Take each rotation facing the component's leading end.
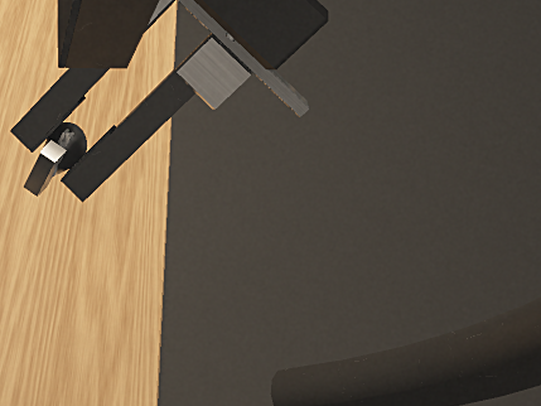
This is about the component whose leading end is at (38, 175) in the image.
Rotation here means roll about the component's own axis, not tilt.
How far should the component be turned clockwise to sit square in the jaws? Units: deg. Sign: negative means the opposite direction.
13
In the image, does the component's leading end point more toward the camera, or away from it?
Toward
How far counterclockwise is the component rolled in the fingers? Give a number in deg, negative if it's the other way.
13
